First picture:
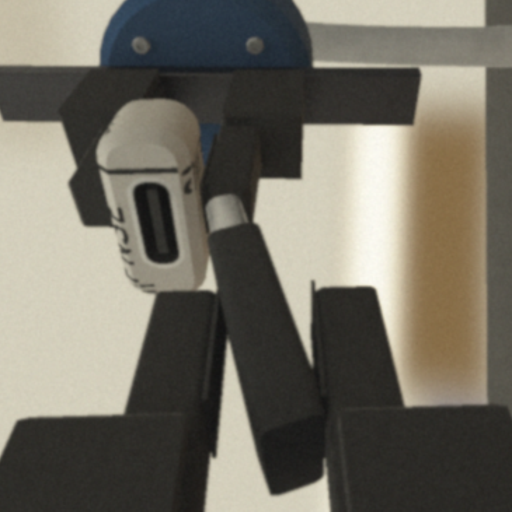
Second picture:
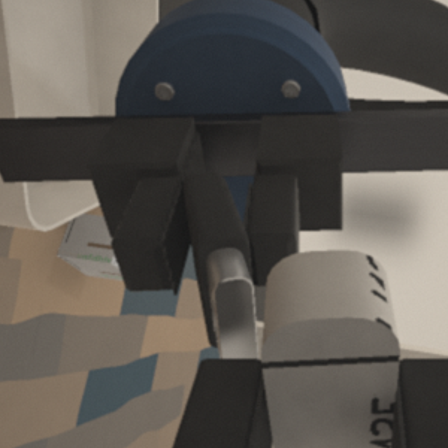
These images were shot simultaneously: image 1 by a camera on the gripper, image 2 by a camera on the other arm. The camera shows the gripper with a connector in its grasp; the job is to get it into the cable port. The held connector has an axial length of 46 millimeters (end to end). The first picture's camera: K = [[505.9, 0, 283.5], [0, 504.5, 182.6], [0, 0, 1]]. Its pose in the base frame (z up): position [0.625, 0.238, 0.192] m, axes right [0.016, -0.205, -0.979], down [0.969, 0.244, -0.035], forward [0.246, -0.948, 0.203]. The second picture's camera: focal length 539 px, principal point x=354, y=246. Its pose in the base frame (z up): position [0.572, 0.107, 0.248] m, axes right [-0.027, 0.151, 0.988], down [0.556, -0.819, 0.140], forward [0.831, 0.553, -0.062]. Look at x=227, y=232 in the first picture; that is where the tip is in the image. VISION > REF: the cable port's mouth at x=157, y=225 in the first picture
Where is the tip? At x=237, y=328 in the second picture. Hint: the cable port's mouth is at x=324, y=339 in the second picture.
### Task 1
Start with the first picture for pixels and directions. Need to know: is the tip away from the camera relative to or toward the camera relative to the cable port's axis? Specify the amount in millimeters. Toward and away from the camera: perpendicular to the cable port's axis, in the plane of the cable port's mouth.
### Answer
4.5 mm toward
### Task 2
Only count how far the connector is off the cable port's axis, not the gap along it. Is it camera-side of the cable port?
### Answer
Yes.
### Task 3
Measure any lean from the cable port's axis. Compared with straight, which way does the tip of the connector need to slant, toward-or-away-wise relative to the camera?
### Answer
Away from the camera
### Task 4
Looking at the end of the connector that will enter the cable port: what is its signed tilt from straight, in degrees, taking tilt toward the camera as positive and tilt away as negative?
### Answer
3.5°
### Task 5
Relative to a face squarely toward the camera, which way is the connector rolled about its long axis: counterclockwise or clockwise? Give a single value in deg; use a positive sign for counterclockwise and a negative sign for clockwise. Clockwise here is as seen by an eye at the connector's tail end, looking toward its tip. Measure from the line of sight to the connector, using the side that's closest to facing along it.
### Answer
-4.9
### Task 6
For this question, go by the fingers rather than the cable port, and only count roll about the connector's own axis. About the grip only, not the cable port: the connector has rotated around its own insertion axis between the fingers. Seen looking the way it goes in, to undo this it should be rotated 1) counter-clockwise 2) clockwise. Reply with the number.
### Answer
2
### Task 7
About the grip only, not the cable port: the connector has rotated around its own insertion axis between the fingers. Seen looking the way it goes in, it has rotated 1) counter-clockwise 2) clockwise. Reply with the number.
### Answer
1
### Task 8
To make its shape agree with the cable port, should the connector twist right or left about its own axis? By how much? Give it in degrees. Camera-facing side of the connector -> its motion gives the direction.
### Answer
2.8° right
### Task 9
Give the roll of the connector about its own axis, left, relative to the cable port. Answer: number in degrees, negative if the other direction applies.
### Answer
2.8
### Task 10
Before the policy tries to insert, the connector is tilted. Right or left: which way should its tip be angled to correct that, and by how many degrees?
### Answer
Right, 17.1 degrees
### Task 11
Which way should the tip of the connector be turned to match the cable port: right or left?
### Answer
Right
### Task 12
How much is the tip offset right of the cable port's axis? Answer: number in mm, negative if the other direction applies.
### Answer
14.5
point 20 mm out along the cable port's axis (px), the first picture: x=135, y=292
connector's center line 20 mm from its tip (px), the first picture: x=251, y=310
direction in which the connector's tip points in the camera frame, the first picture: [-0.29, -0.62, 0.73]
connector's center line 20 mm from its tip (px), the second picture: x=221, y=270
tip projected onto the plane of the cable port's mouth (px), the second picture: x=235, y=342
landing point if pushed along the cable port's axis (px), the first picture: x=229, y=222
